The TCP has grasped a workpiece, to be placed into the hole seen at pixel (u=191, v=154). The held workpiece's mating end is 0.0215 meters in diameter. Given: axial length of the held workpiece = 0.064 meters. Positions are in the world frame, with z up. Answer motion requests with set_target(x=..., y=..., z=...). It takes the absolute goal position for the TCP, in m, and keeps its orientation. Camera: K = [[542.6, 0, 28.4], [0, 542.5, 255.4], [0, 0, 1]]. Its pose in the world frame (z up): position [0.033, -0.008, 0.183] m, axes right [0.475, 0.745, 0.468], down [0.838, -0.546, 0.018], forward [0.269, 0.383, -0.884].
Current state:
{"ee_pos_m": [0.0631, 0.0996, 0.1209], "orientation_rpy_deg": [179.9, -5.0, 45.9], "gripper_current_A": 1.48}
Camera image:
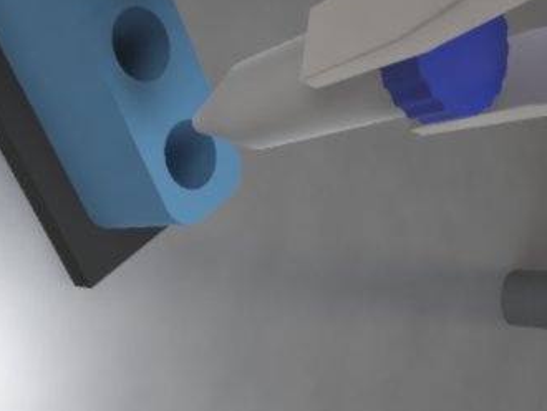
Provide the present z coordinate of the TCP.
0.1209 m
